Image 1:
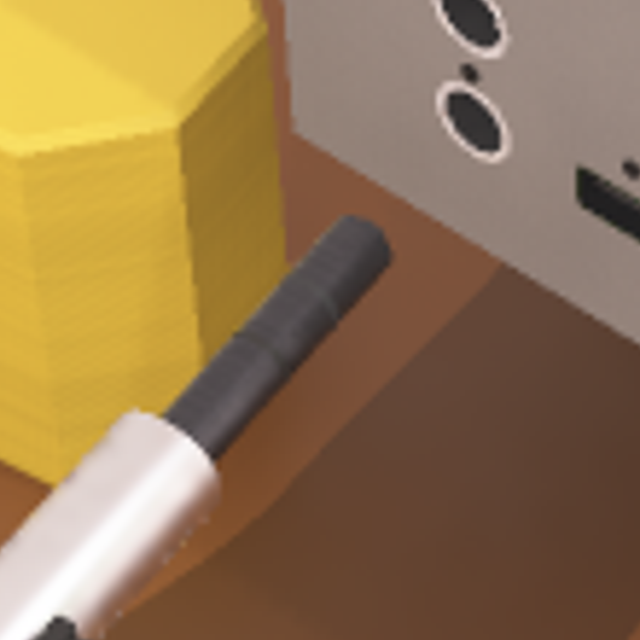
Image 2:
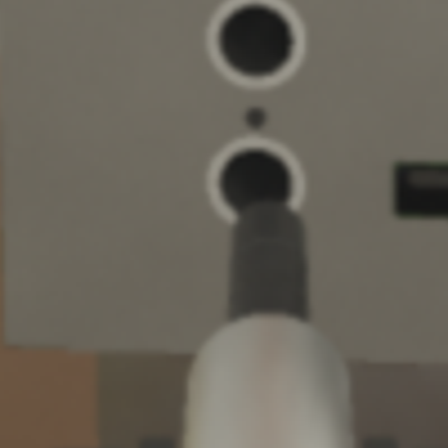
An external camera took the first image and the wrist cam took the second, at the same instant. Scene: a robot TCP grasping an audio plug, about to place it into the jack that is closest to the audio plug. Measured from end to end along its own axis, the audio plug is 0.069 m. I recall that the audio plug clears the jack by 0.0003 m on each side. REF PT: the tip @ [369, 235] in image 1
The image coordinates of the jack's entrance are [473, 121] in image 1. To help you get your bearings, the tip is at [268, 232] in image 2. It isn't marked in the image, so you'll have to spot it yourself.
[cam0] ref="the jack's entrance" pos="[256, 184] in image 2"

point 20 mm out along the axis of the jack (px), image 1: [327, 245]
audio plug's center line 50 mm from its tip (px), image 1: [27, 619]
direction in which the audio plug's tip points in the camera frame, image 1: [0.59, -0.67, 0.46]
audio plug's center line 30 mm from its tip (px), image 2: [268, 389]
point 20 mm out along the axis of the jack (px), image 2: [227, 258]
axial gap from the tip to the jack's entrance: 18 mm
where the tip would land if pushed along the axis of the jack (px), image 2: [290, 168]
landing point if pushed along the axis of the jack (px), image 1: [499, 124]
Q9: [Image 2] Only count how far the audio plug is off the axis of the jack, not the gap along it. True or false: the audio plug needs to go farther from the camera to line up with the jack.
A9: True
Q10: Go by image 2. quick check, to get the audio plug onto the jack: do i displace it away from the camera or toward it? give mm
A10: away from the camera, 3 mm
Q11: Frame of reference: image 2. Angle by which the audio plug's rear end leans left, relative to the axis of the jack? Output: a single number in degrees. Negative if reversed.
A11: -6.9
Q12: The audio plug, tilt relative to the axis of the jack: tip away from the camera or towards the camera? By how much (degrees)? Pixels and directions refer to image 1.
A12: away, 1.4°
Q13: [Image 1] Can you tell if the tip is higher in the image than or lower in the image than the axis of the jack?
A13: lower
